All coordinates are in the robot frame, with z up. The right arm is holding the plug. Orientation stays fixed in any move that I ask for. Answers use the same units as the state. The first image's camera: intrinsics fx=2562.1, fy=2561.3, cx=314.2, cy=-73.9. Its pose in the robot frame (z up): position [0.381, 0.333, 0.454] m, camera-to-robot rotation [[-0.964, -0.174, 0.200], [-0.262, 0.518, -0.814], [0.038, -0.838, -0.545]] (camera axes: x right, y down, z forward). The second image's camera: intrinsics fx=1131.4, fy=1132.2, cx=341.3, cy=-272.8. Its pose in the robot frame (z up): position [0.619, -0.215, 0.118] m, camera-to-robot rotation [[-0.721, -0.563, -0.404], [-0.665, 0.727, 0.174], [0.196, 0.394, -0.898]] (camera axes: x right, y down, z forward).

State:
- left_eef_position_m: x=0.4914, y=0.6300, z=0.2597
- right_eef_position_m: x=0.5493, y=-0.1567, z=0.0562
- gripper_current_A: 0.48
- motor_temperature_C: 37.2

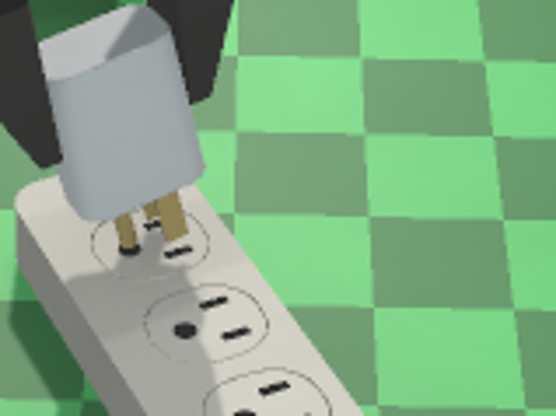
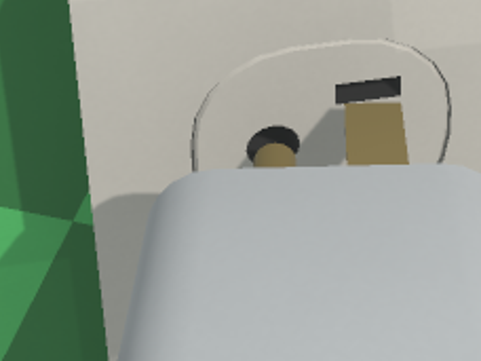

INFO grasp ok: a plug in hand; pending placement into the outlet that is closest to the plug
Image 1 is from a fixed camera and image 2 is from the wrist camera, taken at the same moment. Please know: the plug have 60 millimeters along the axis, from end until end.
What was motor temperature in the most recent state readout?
37.2 C
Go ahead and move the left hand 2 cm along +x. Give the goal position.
x=0.5114, y=0.6300, z=0.2597
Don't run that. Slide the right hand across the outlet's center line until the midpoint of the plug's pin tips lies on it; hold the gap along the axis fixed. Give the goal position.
x=0.5492, y=-0.1568, z=0.0562
